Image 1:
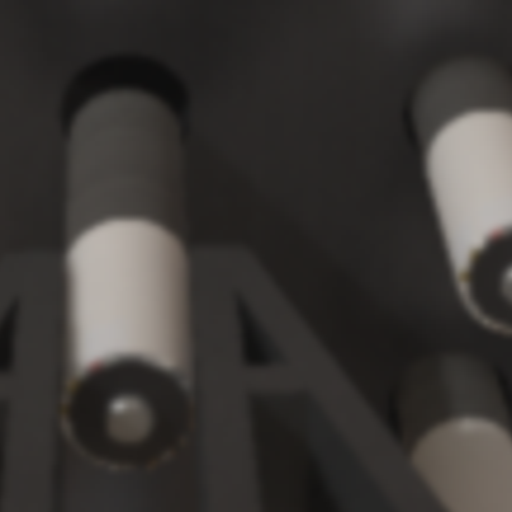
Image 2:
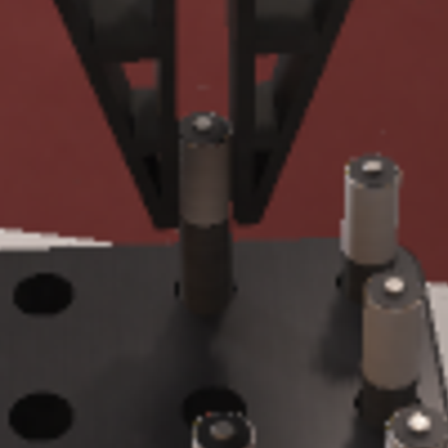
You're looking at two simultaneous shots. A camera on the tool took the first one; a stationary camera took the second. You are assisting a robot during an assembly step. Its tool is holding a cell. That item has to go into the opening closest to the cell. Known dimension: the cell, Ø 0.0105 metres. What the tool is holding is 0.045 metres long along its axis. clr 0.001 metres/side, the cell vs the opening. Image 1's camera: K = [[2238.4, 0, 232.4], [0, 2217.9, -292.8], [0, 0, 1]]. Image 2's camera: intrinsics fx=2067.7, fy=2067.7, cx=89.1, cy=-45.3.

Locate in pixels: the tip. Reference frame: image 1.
[125, 138]

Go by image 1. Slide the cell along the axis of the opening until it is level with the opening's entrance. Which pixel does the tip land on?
[125, 137]

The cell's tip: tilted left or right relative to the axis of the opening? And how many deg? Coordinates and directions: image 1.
0 degrees

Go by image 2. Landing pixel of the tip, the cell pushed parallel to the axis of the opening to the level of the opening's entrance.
[205, 298]

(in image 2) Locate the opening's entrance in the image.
[205, 289]

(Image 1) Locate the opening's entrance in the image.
[126, 112]

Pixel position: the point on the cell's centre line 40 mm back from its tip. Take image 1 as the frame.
[128, 383]

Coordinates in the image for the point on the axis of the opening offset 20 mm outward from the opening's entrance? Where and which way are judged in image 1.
[127, 221]

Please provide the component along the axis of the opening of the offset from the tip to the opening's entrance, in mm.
0.2 mm

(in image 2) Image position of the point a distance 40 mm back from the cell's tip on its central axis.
[203, 144]

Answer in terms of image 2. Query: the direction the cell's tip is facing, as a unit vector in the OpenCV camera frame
[0.04, 0.82, 0.57]

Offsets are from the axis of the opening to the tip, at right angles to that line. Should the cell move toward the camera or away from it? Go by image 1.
toward

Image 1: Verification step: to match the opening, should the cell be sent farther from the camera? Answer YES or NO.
NO

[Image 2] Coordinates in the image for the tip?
[205, 297]
